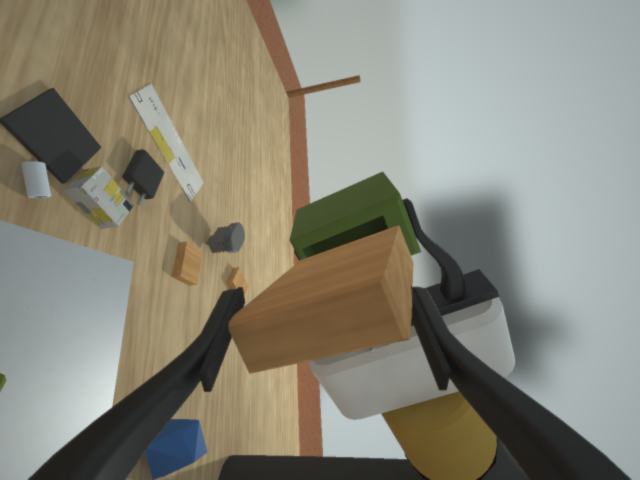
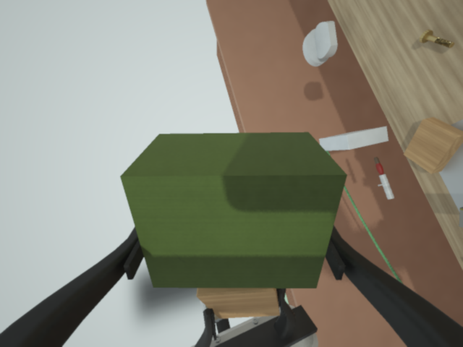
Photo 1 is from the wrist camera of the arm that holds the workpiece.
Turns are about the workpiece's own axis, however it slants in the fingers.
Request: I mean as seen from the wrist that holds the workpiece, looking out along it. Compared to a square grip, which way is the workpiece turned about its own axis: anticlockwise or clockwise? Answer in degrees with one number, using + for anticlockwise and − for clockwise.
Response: 23
